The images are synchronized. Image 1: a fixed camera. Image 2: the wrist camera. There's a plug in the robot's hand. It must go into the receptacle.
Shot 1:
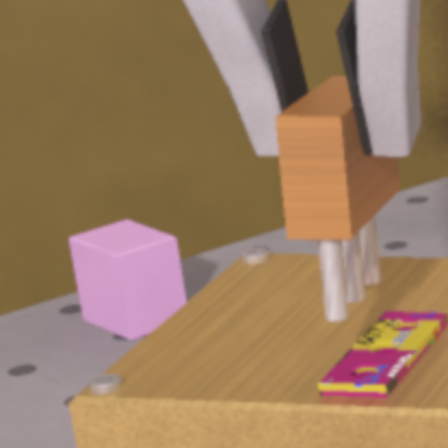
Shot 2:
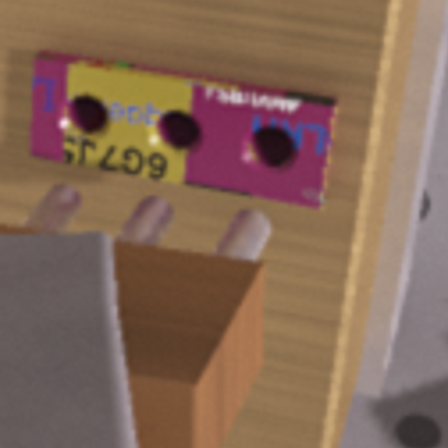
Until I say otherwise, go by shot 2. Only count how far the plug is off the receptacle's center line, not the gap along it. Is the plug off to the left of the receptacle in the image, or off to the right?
It's off to the right.

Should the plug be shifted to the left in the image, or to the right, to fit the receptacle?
It should be shifted to the left.

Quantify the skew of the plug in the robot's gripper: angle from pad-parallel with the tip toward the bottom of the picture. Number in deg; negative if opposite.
0

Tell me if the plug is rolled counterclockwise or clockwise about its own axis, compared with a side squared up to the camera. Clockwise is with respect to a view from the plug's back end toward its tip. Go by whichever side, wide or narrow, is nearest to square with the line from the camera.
Counterclockwise

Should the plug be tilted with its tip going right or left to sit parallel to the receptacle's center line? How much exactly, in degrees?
Left, 4°

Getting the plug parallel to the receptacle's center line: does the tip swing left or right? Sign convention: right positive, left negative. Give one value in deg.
-4

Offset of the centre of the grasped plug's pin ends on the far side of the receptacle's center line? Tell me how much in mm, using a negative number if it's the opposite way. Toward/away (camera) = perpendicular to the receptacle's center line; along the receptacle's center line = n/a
5

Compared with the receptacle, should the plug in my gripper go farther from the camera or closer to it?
It should go closer to the camera.

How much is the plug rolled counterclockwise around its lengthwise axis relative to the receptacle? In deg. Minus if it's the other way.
6

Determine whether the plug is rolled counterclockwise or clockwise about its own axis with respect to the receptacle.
Counterclockwise

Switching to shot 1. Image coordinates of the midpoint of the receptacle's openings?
(385, 346)

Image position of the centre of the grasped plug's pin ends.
(354, 298)

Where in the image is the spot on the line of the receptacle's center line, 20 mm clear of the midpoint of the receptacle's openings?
(375, 261)

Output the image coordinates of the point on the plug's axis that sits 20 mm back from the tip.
(345, 209)

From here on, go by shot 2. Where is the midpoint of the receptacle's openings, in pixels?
(175, 133)

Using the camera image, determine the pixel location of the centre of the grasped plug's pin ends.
(156, 212)

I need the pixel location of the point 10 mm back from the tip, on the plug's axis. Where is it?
(130, 250)

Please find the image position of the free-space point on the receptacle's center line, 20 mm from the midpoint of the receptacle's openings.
(137, 206)

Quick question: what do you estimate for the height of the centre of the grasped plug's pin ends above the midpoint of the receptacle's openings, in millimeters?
11 mm

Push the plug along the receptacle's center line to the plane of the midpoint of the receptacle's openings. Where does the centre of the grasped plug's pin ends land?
(177, 171)

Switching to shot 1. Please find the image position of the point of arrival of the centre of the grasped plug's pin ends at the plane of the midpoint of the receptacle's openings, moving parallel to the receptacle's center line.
(360, 347)
